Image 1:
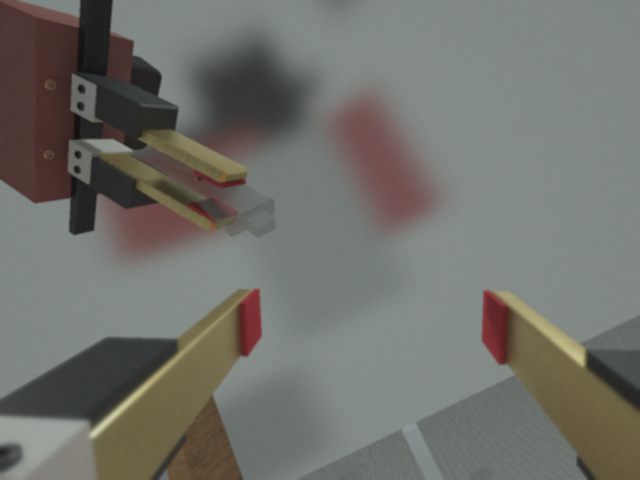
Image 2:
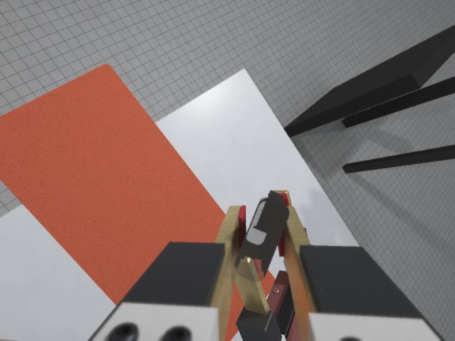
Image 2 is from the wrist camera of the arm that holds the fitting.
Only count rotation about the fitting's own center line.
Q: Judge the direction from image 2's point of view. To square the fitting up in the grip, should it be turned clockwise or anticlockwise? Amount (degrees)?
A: anticlockwise, 22.3°
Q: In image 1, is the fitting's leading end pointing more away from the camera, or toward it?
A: toward
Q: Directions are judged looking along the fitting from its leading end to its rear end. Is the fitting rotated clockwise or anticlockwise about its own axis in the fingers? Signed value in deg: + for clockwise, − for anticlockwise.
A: -22.3
